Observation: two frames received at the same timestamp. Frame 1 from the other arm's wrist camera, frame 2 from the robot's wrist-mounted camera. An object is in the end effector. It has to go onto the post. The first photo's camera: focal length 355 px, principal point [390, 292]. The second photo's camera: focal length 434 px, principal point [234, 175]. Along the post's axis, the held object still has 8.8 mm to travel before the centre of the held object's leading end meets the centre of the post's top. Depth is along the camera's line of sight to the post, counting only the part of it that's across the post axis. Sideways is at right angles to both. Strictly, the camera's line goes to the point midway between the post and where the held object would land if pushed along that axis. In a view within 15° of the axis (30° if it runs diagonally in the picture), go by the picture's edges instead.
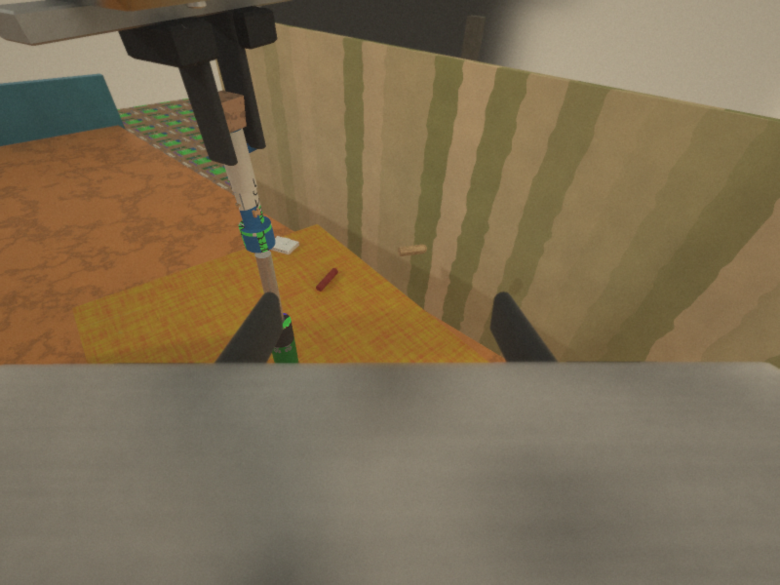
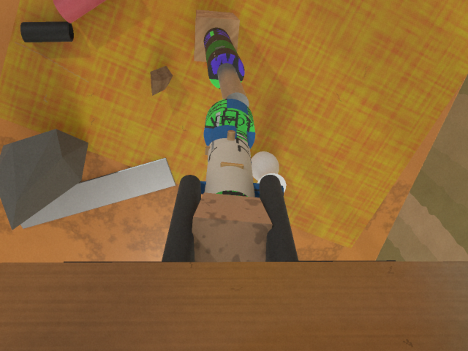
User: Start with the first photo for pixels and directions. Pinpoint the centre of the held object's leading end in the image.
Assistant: [260, 244]
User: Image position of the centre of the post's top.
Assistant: [263, 253]
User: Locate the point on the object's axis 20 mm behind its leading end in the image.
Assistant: [250, 209]
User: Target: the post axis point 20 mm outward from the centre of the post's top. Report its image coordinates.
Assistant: [255, 220]
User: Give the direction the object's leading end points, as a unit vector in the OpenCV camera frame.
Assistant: [-0.04, 0.70, 0.71]
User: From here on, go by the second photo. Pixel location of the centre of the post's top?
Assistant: [236, 104]
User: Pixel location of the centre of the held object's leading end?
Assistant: [229, 121]
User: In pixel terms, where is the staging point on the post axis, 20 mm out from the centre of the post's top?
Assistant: [242, 123]
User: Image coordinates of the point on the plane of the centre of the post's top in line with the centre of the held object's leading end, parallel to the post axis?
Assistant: [227, 113]
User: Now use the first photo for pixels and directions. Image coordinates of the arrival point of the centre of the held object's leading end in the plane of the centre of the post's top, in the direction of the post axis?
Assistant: [263, 258]
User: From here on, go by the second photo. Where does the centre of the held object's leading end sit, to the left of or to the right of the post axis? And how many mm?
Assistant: Left, 3.6 mm
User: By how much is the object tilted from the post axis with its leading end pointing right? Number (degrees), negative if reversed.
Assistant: +4
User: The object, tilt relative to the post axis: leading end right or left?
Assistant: Right
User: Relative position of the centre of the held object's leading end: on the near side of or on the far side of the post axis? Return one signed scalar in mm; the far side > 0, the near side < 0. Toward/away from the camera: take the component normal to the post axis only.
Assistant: +2.0
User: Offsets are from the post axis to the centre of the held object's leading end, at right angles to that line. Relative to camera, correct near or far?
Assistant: Near
